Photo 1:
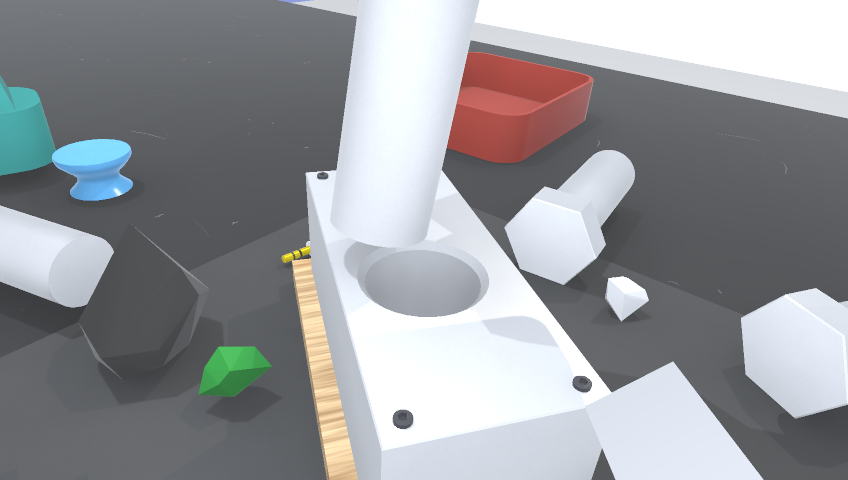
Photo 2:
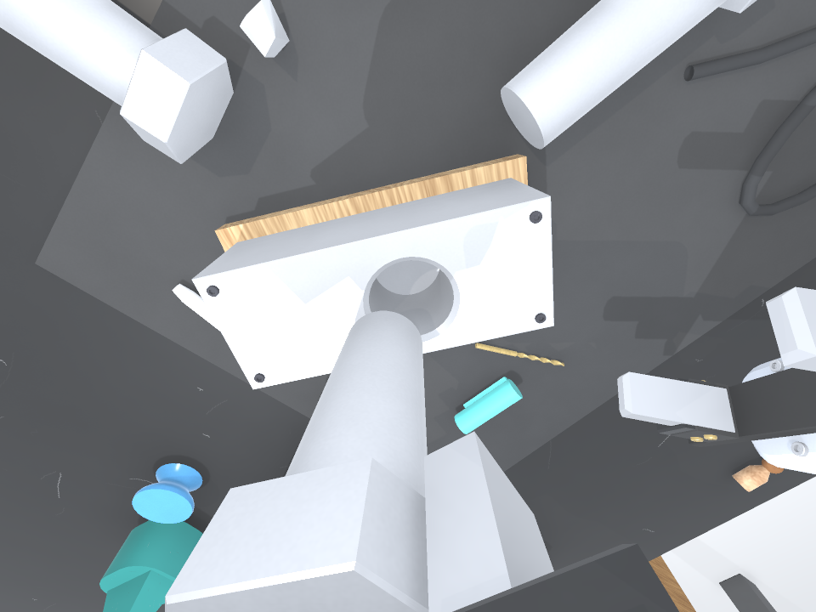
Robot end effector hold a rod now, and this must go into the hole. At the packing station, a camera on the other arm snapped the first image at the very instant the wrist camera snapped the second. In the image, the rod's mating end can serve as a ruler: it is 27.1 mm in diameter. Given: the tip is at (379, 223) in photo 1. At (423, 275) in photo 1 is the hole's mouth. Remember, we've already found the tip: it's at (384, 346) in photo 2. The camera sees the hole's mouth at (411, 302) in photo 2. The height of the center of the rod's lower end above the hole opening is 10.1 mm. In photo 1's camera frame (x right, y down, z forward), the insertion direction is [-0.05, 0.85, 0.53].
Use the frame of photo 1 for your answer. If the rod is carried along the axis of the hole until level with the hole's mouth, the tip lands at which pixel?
(378, 254)
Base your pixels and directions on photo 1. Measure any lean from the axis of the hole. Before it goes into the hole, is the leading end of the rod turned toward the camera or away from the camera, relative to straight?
toward
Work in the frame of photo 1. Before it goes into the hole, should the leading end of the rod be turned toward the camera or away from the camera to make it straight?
away
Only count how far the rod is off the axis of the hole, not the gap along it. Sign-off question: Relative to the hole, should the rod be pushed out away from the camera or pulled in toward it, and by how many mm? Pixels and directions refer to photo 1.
In toward the camera, 9.6 mm
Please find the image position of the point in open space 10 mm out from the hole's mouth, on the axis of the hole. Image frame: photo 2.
(413, 316)
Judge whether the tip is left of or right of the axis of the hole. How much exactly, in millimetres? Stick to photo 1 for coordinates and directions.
12.6 mm left
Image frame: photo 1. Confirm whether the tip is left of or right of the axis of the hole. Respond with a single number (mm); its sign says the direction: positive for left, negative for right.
12.6
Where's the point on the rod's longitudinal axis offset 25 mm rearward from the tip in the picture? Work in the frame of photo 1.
(394, 136)
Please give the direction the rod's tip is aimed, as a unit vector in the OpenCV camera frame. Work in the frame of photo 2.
[0.02, -0.33, 0.94]
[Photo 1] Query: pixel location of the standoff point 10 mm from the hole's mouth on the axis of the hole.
(425, 243)
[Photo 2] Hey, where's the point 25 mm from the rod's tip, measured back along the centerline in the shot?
(377, 383)
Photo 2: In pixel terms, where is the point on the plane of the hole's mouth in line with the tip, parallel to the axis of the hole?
(384, 331)
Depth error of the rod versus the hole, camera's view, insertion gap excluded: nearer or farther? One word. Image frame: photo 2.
farther
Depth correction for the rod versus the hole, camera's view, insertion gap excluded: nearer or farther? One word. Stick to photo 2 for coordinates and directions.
nearer
